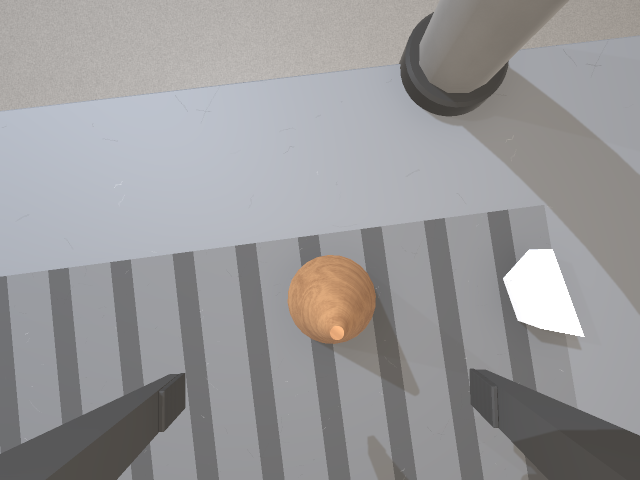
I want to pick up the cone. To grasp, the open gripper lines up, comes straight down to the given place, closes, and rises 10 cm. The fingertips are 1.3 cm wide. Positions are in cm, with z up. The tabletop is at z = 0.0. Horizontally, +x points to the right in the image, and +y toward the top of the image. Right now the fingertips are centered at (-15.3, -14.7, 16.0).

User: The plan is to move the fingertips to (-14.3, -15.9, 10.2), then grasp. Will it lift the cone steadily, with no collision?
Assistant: No.

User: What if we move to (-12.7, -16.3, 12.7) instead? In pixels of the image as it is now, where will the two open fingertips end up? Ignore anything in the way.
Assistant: (268, 392) and (491, 389)

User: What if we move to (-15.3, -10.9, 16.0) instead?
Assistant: (187, 291) and (467, 286)

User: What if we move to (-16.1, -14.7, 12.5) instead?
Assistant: (202, 358) and (420, 355)
